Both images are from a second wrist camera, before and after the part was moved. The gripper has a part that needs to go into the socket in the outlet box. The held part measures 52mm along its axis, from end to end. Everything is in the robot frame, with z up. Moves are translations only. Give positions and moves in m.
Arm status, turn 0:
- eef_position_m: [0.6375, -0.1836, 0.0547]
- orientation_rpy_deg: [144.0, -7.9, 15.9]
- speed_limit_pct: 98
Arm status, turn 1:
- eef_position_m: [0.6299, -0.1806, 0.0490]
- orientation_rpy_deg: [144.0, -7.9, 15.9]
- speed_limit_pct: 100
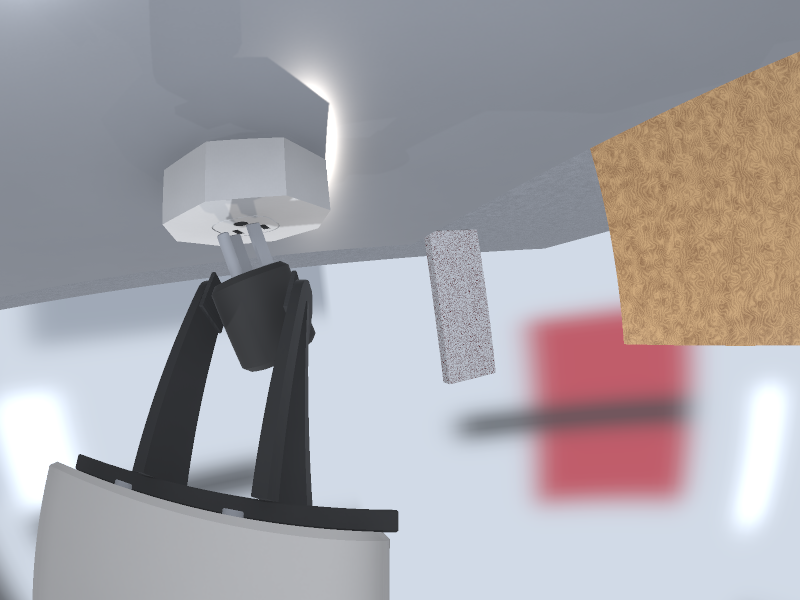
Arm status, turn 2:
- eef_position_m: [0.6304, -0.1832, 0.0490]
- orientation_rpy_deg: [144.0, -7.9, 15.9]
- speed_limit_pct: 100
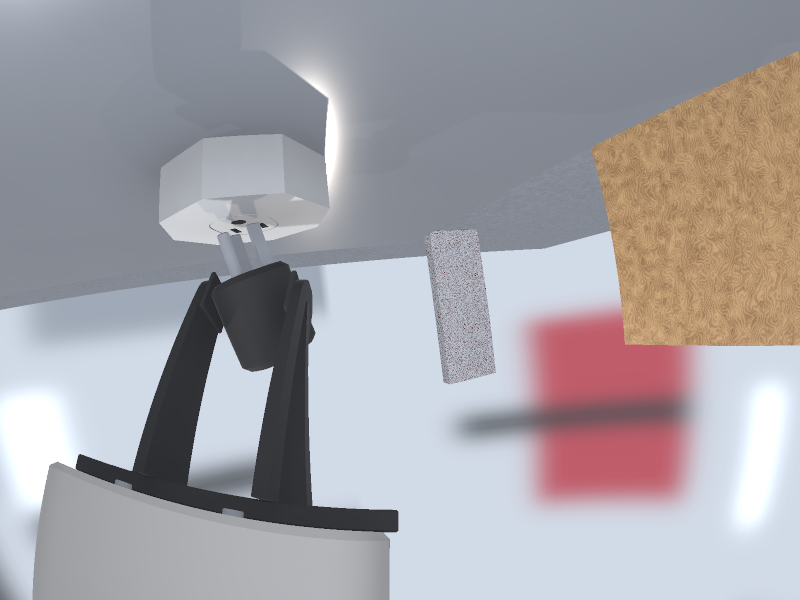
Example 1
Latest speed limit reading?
100%
